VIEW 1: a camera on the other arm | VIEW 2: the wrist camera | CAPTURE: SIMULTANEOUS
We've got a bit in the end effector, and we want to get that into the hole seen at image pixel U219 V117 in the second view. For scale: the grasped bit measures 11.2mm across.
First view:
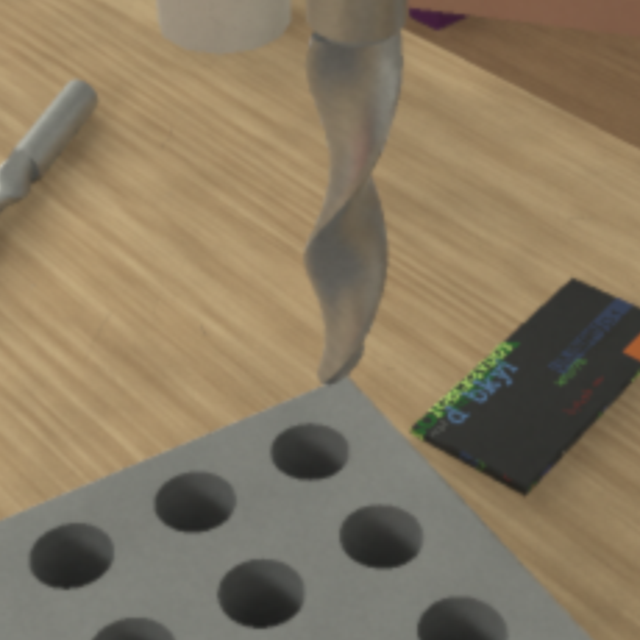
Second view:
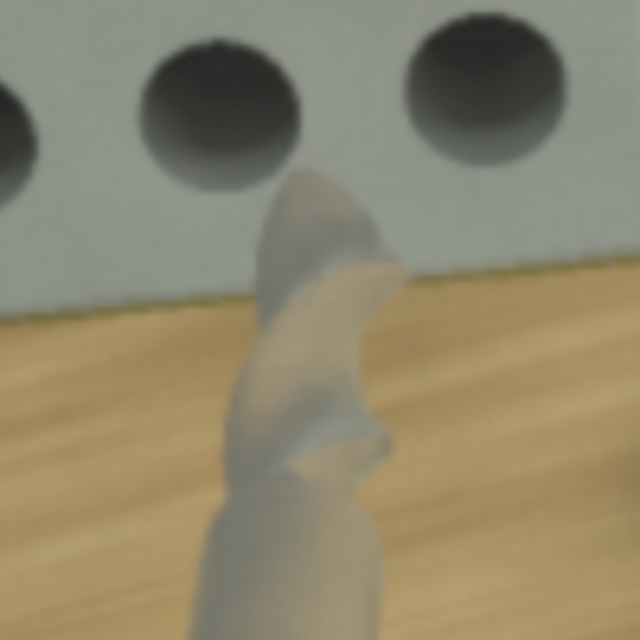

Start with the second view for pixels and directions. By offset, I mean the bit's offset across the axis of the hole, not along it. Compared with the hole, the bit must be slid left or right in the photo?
Left

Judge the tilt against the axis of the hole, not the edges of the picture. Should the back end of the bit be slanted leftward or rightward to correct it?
It should be slanted rightward.

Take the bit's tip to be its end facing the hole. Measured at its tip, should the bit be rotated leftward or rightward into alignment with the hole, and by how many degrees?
Leftward, 2.3°

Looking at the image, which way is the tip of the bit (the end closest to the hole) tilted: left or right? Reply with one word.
right

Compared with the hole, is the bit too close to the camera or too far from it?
Too close
